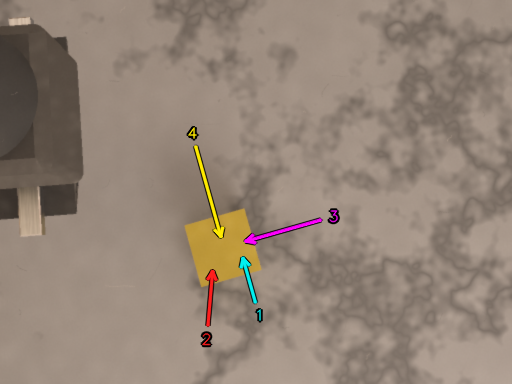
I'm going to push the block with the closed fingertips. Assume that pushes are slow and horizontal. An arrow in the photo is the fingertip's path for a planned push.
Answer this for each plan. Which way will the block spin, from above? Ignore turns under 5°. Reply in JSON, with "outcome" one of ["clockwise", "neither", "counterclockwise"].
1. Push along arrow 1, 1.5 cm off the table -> {"outcome": "counterclockwise"}
